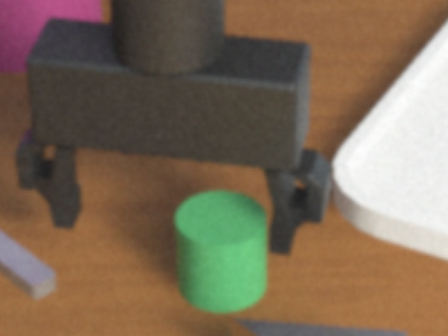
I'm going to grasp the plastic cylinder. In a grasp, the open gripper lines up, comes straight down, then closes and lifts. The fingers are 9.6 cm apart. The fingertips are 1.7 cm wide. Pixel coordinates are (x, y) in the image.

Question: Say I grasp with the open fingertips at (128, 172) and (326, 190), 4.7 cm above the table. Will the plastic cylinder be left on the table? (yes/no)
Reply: yes
